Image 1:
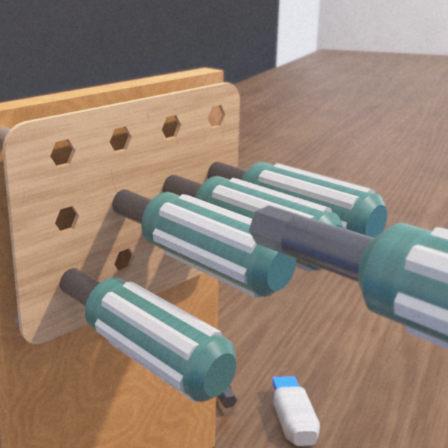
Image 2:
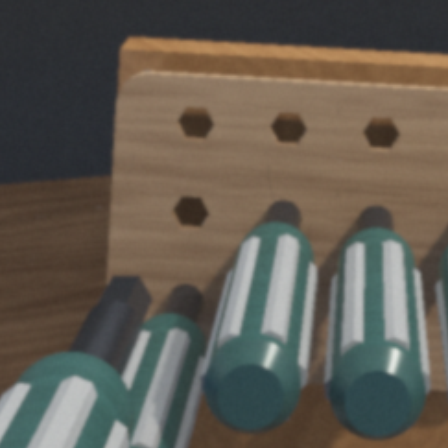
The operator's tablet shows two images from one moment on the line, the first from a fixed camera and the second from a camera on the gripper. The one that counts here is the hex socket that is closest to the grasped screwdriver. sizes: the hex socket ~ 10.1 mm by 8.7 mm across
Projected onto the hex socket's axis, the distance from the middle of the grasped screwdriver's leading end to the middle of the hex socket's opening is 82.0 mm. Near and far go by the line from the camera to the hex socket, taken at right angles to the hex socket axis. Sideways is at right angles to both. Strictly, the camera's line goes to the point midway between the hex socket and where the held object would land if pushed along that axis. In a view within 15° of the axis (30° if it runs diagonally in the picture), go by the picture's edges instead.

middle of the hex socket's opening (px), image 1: [63, 153]
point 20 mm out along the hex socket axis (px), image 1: [98, 166]
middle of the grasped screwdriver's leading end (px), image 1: [260, 223]
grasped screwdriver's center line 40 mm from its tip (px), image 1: [422, 279]
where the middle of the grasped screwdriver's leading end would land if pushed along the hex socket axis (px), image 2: [202, 124]
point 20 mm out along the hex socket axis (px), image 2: [181, 155]
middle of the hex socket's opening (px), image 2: [195, 124]
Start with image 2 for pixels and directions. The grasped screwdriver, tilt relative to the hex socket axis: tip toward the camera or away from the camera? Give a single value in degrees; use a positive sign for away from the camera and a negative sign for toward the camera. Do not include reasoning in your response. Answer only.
1
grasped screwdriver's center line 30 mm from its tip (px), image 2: [77, 401]
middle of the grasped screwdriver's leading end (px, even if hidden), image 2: [126, 297]
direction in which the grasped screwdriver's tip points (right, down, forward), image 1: [-0.62, -0.22, 0.75]
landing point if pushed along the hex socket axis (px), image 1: [67, 152]
